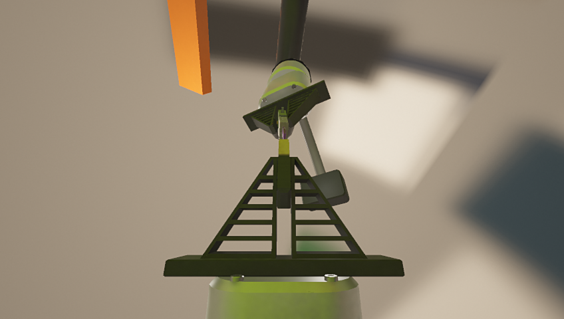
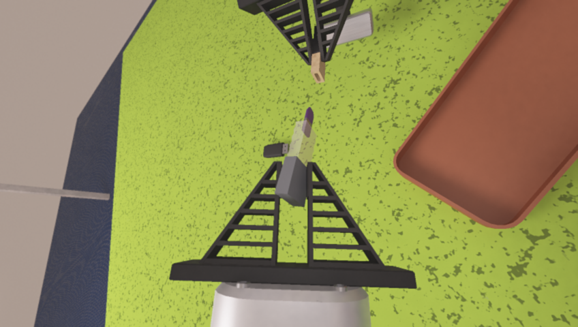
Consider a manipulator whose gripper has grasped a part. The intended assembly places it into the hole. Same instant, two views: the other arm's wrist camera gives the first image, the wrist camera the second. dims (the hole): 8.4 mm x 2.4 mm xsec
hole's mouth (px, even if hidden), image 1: (283, 148)
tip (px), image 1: (284, 137)
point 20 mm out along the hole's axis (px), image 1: (283, 132)
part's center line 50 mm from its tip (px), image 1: (281, 120)
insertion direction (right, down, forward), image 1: [0.00, 0.54, -0.84]
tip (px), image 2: (311, 109)
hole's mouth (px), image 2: (317, 77)
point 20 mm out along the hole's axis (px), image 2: (316, 103)
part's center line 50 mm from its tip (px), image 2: (292, 190)
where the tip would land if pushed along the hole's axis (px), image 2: (314, 68)
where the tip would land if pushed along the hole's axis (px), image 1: (284, 160)
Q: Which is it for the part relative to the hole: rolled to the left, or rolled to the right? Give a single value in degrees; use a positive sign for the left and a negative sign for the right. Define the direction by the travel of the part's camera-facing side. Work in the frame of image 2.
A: 3.1
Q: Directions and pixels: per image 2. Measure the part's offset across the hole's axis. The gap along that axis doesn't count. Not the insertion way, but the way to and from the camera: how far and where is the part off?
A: 8.1 mm too close to the camera
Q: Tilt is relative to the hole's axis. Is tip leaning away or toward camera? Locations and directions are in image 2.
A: away
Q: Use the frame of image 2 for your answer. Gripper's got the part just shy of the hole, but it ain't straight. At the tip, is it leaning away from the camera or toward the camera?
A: Away
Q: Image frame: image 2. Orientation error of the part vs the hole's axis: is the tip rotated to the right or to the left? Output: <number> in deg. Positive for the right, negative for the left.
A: 6.9
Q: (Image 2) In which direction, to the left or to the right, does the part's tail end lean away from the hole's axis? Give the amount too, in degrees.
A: left, 6.9 degrees
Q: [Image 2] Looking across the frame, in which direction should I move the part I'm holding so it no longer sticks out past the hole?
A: To the right.
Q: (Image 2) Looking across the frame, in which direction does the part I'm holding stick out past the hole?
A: To the left.
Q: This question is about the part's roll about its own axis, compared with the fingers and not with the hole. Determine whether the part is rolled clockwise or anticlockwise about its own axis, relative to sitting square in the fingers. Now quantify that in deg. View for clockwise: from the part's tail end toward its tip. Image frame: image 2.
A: anticlockwise, 27.5 degrees
